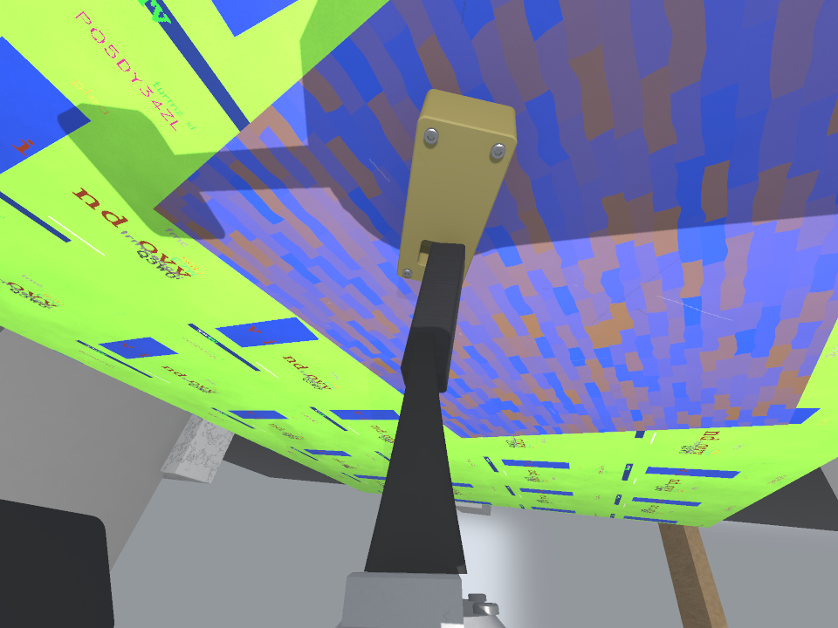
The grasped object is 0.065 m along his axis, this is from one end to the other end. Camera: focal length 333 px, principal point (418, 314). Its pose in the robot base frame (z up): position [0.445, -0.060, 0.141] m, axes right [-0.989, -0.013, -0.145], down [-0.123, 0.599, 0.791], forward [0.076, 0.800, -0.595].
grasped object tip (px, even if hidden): (448, 255)
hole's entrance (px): (435, 255)
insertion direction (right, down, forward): [0.14, -0.79, 0.59]
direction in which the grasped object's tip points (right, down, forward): [0.18, -0.78, 0.60]
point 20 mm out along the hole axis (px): (430, 287)
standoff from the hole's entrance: 3.5 mm
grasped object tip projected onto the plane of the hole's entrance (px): (449, 249)
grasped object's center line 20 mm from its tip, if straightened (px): (444, 287)
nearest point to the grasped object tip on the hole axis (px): (434, 261)
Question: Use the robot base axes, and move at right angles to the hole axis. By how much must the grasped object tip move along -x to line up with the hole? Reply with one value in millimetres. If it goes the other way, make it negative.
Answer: -6.0
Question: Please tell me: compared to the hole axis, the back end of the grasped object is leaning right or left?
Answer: left
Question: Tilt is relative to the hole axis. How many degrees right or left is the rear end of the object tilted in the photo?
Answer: 2° left.
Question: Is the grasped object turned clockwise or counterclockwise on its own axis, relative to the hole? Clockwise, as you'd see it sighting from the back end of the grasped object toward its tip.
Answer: counterclockwise
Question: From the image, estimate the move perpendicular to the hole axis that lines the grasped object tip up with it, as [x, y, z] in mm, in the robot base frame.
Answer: [6.0, 4.7, 0.0]
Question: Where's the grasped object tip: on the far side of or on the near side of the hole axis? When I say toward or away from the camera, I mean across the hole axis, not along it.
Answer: near side
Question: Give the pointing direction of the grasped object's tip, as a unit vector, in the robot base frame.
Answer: [-0.04, 0.02, -1.00]
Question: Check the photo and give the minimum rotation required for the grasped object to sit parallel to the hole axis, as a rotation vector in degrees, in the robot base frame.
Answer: [-1, -2, 0]
